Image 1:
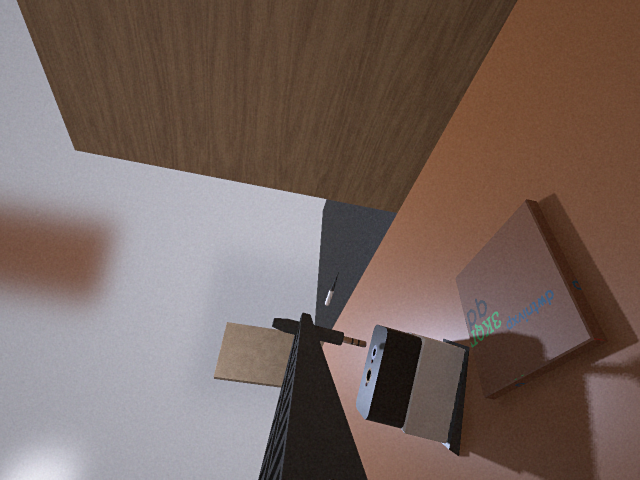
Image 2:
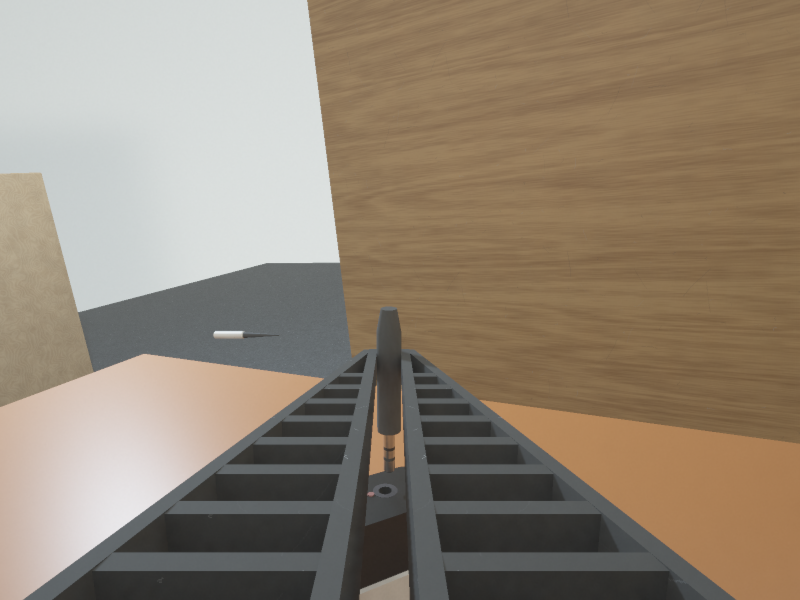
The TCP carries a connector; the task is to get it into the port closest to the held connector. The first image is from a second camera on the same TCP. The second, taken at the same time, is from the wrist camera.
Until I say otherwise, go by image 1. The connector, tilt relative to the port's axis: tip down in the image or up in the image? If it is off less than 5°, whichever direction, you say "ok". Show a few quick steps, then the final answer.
Tip at (365, 344)
50 mm back along its center line: (277, 323)
If it were straight, that would be at (277, 320)
The difference has a component of 2.7 px down in the image
At about 1.95 px/mm, that's 2.7 / 1.95 = 1.4 mm
Its rear end leans asin(1.4 / 50) = 2° that way, so its tip points up in the image
So: ok
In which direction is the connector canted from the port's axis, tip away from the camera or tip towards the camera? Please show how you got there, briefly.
If it were straight, the connector would be seen about 72° from end-on
It's seen about 70° from end-on
Its rear end leans 72 - 70 = 2° towards the camera, so its tip points away from the camera
So: Away
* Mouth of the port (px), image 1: (374, 352)
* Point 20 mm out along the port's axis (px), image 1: (339, 342)
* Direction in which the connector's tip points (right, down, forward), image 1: [0.95, 0.27, 0.14]
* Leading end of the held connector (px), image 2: (389, 470)
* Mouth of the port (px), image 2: (385, 490)
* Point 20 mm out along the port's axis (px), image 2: (385, 429)
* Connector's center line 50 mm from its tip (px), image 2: (388, 315)
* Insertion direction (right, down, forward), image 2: [0.00, 0.98, 0.19]
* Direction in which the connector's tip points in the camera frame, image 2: [0.00, 0.97, 0.24]
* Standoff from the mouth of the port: 5.0 mm
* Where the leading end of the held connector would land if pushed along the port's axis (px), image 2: (389, 485)
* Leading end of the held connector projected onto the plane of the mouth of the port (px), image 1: (374, 347)
